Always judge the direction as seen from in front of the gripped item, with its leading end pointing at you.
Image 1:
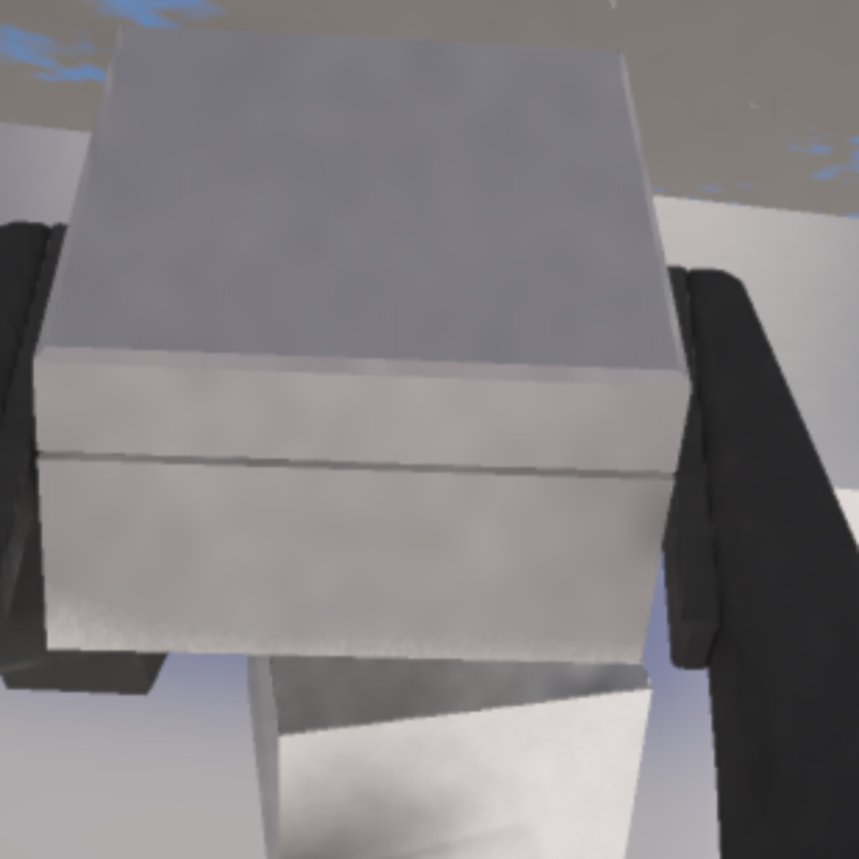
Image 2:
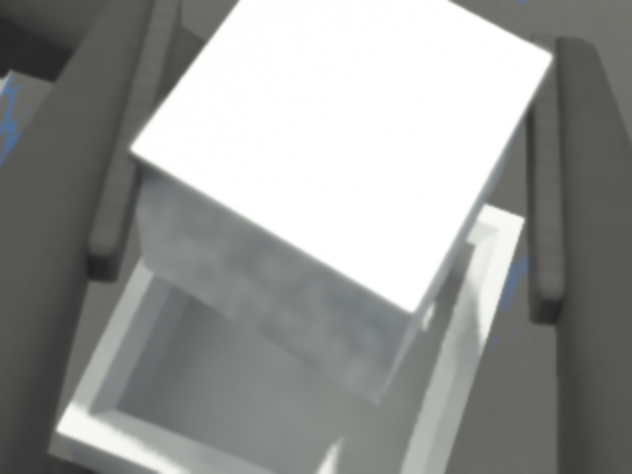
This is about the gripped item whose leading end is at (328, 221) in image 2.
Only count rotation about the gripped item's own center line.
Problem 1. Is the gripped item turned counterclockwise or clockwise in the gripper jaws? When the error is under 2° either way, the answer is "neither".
Counterclockwise

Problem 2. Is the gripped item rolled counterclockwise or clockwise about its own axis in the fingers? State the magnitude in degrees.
24° counterclockwise
